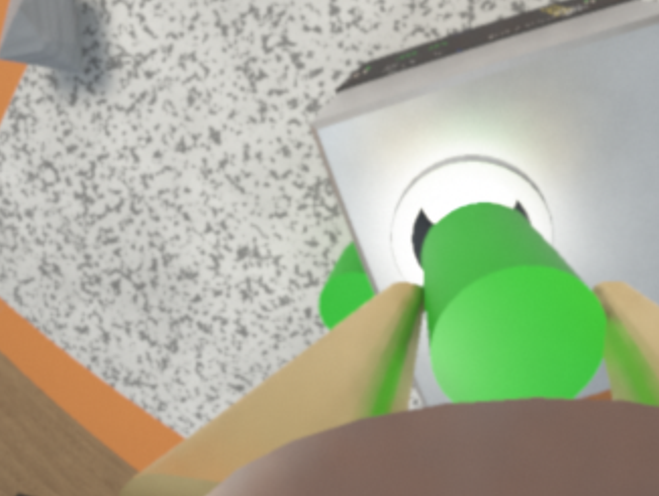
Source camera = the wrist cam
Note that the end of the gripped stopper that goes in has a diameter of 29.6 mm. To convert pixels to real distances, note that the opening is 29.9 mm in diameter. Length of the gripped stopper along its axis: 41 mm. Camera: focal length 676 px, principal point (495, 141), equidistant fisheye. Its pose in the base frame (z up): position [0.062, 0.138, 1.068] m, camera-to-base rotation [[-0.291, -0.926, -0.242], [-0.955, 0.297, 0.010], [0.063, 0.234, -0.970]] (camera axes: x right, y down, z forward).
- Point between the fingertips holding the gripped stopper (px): (508, 297)
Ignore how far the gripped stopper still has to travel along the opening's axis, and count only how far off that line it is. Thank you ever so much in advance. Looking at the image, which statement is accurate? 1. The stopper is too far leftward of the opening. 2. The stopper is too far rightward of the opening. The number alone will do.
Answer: 2
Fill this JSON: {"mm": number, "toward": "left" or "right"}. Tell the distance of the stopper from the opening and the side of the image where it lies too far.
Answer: {"mm": 1.6, "toward": "right"}
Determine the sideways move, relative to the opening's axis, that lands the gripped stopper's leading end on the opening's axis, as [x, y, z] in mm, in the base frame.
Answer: [0.4, 1.5, 0.0]
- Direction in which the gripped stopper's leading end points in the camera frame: [-0.19, -0.23, 0.96]
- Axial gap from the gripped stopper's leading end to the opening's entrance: 10.6 mm
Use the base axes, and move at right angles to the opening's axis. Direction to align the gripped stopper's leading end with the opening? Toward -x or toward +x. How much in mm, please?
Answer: +x, 0.4 mm
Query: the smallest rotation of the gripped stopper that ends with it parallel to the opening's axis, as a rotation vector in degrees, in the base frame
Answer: [-7, 2, 0]
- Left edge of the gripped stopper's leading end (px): (422, 265)
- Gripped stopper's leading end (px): (480, 256)
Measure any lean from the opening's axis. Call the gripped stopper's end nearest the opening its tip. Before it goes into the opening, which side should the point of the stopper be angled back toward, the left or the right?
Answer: It should be angled back toward the right.
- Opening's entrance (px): (472, 239)
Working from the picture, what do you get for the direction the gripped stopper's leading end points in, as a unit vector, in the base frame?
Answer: [0.03, 0.12, -0.99]
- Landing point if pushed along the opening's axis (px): (478, 239)
